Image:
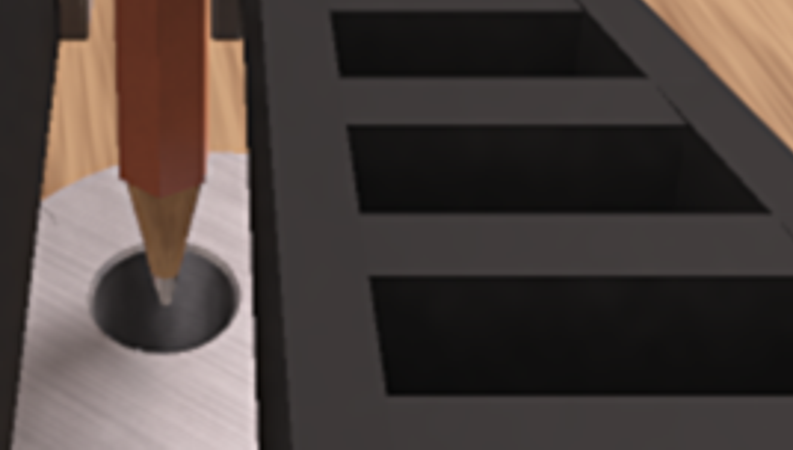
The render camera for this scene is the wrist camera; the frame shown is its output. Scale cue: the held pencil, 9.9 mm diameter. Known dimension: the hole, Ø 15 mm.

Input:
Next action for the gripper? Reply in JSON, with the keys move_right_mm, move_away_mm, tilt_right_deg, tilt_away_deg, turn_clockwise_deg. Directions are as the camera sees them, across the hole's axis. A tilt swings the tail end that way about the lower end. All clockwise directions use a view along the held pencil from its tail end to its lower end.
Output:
{"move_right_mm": -0.2, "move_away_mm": 1.1, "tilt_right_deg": 0, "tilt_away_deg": 0, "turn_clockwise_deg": 0}

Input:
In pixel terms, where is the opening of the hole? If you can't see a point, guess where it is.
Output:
(164, 295)

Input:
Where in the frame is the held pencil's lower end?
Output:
(165, 301)

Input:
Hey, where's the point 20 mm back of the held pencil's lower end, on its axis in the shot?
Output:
(164, 148)

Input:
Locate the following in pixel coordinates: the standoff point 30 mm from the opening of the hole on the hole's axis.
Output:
(161, 60)

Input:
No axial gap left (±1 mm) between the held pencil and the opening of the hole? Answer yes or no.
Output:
yes

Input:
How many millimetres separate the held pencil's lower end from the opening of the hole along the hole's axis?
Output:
0 mm

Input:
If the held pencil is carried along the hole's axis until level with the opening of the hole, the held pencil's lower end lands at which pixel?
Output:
(165, 302)

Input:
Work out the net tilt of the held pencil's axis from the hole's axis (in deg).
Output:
0.1
